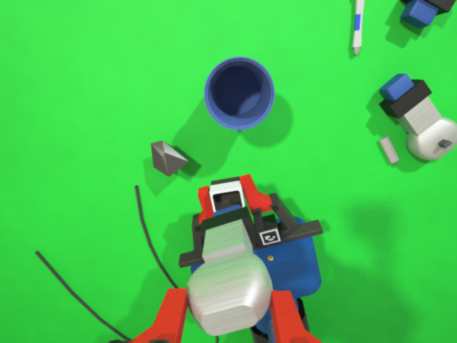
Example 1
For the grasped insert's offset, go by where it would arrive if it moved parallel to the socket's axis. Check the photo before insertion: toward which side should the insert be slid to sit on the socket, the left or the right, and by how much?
The left, 2 mm

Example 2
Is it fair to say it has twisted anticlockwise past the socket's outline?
Yes

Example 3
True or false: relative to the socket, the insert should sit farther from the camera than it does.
False

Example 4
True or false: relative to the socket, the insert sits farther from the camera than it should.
True

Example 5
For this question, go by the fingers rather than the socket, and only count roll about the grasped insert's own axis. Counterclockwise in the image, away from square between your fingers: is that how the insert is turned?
Yes
